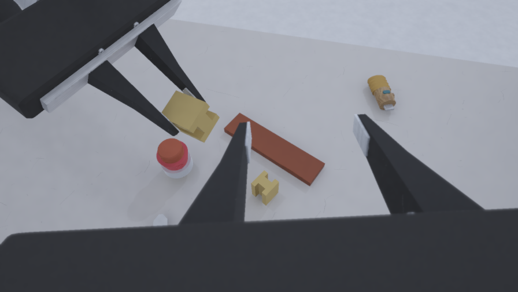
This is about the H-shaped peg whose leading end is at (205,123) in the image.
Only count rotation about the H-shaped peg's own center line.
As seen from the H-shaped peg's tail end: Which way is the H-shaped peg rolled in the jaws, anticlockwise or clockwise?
Clockwise

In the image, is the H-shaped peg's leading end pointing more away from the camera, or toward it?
Toward

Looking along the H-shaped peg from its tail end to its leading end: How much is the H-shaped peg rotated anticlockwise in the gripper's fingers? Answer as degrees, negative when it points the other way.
-16

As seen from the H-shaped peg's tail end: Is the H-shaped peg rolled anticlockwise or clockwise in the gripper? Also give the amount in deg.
Clockwise, 16 degrees

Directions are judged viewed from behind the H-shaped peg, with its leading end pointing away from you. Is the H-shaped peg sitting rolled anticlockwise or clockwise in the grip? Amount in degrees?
Clockwise, 16 degrees
